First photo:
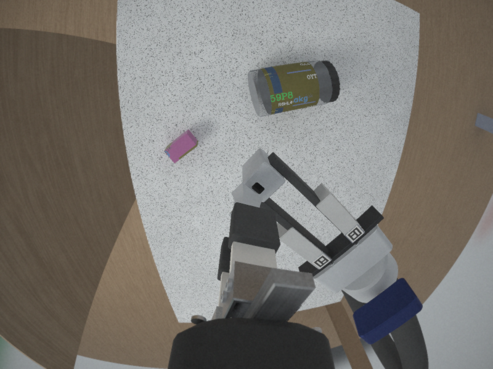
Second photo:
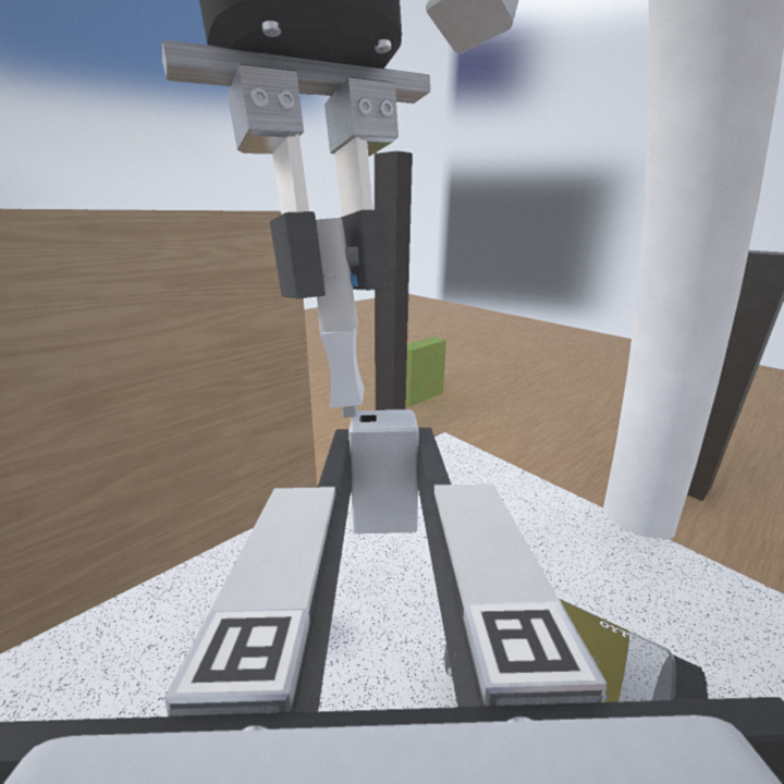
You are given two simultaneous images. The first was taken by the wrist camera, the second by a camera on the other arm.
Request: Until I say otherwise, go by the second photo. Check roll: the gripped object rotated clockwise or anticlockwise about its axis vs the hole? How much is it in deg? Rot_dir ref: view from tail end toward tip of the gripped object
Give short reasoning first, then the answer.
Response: Across its tip, its midline runs from (343, 414) to (356, 413)
Matched to the hole, that would run from (343, 414) to (356, 413)
So it's rolled about 0°
Answer: 0°
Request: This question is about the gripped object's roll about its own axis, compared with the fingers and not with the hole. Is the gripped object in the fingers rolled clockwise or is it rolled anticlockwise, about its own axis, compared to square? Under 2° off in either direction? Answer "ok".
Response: Clockwise
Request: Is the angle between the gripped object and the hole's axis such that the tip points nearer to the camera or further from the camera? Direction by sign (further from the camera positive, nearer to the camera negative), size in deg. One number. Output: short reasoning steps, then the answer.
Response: If it were straight, the gripped object would be seen about 72° from end-on
It's seen about 70° from end-on
Its tail end leans 72 - 70 = 2° nearer to the camera, so its tip points further from the camera
Answer: +2
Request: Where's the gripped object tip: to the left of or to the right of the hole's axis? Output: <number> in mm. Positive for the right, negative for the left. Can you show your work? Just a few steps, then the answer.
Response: Tip at (350, 414), hole at (368, 418)
Gap along the axis ≈ 0.4 mm
Pushed straight in, it lands at (350, 415)
Its miss has a component of 18.1 px to the left
Scale that way ≈ 2.43 px/mm
Offset = 18.1 / 2.43 = 7.4 mm
Answer: -7.4
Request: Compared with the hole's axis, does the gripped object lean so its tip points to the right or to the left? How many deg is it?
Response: Right, 4°
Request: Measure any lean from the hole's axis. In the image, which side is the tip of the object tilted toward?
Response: Right
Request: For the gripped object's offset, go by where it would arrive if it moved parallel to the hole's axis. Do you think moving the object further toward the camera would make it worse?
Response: No
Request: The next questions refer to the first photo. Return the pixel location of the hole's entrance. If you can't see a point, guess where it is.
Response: (258, 188)
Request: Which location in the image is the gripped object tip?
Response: (247, 191)
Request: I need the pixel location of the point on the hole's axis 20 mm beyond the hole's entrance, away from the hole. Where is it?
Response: (260, 199)
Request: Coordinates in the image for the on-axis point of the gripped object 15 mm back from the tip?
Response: (247, 201)
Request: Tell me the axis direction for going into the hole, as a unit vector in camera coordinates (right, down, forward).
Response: [-0.02, -0.40, 0.92]
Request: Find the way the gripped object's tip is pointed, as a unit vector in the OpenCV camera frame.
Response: [0.00, -0.47, 0.88]
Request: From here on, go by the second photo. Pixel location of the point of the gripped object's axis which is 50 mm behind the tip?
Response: (335, 291)
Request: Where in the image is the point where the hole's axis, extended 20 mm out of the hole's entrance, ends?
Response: (367, 370)
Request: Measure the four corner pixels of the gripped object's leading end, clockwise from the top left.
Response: (344, 411), (356, 410), (355, 416), (343, 417)
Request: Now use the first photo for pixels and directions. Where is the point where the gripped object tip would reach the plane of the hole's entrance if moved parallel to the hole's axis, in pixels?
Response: (247, 191)
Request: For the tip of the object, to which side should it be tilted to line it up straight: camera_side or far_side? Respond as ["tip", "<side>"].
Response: ["tip", "far_side"]
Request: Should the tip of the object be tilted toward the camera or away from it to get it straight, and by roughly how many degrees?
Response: Away from the camera, 5°
